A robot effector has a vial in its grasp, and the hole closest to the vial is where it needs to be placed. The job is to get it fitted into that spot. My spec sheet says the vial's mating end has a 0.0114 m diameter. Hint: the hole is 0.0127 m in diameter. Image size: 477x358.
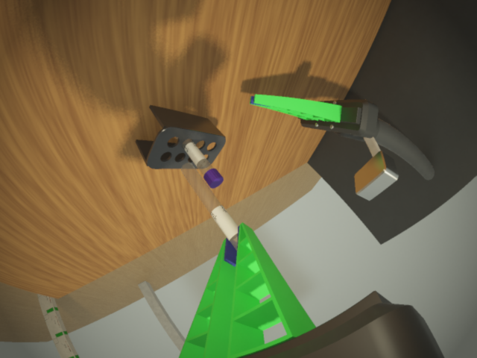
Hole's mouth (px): (173, 142)
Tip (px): (186, 167)
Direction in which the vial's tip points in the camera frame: [-0.59, -0.71, 0.37]
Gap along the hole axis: 3.0 cm
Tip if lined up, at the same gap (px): (187, 163)
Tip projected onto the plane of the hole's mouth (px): (172, 146)
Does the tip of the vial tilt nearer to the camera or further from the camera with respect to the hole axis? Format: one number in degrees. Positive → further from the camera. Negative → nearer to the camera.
0
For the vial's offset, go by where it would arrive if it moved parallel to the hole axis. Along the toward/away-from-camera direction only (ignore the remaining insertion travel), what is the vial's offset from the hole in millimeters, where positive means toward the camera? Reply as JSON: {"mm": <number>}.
{"mm": -4}
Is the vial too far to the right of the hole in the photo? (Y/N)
N
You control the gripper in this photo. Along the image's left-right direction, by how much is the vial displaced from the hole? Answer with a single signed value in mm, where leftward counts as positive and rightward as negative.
+3 mm
